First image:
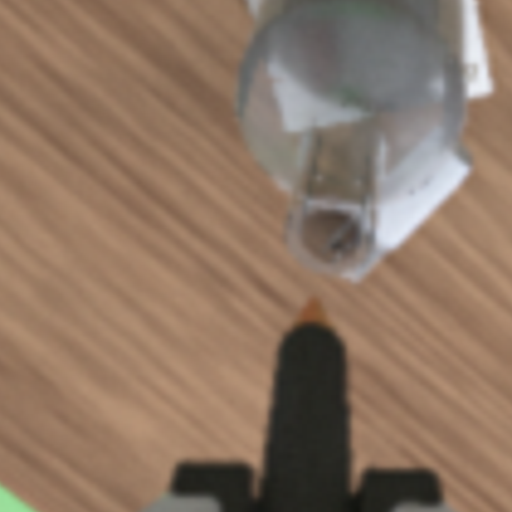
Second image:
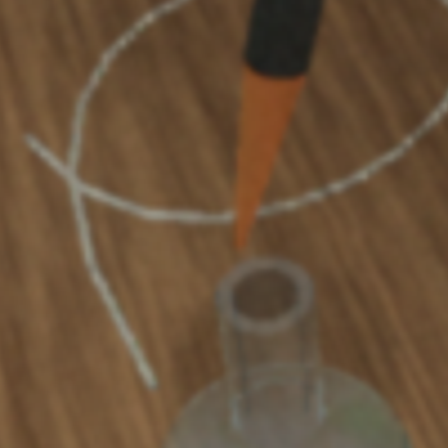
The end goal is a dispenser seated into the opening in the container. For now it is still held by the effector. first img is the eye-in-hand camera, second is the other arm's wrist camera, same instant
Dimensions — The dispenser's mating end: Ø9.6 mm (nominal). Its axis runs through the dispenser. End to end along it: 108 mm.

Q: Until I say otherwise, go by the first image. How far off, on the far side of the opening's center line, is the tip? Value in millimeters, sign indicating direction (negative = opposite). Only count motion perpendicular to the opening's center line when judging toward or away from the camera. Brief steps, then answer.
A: The first image: tip at [313, 301], opening at [329, 236]
The second image: tip at [238, 245], opening at [264, 294]
Let g be the gap along the axis, d the offset away from the first image's camera, and s the offset to the right in the first image
s ≈ -1.0 mm
In the first image it looks 11.4 mm out along the axis: 0.53 g + 0.85 d = 11.4
In the second image it looks 8.2 mm out along the axis: 0.64 g - 0.56 d - 0.53 s = 8.2
Solving: g = 15.3 mm, d = 3.8 mm
Answer: 3.8
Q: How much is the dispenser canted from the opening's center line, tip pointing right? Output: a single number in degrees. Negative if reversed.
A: -2
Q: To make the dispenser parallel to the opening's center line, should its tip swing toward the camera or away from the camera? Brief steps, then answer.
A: If it were straight, the dispenser would be seen about 35° from end-on
It's seen about 14° from end-on
Its back end leans 35 - 14 = 21° toward the camera, so its tip points away from the camera
Answer: toward
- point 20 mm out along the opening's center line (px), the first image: [320, 298]
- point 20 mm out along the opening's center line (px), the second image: [255, 215]
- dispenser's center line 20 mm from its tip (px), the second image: [259, 140]
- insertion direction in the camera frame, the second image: [0.09, 0.59, 0.80]
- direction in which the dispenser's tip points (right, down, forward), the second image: [-0.17, 0.77, 0.61]
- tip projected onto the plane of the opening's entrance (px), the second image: [245, 306]
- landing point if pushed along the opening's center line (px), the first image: [321, 253]
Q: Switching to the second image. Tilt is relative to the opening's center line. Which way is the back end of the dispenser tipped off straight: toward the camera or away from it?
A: The back end is tipped away from the camera.
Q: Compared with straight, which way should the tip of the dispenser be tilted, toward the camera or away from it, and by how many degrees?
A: Away from the camera, 14°
